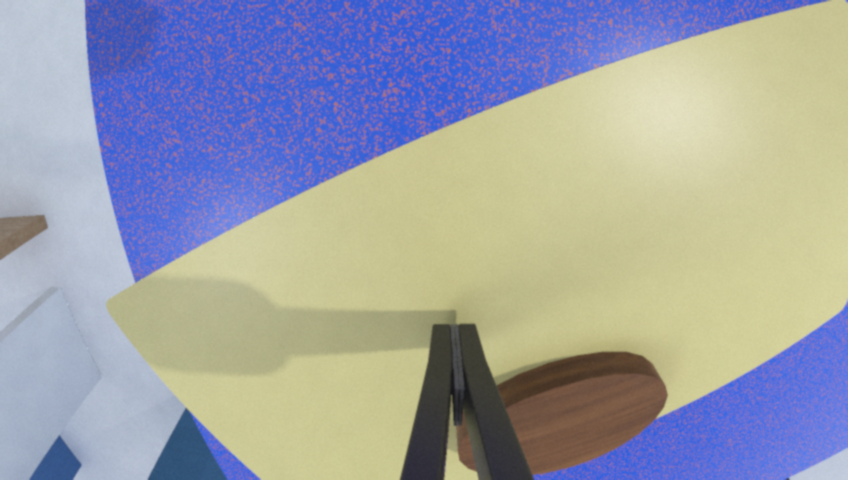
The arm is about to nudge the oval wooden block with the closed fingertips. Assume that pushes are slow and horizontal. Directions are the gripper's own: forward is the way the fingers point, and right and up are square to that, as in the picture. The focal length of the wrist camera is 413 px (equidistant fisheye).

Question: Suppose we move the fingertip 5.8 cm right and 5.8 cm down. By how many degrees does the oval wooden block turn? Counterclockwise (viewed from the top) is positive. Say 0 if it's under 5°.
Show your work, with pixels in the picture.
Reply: The push goes from [453, 342] to [554, 416].
In the picture, it goes mostly right.
The center of mass is at [562, 420].
The push's line passes through the center of mass.
Pushing right, through the center of mass, slides it with almost no turn.
Answer: 0
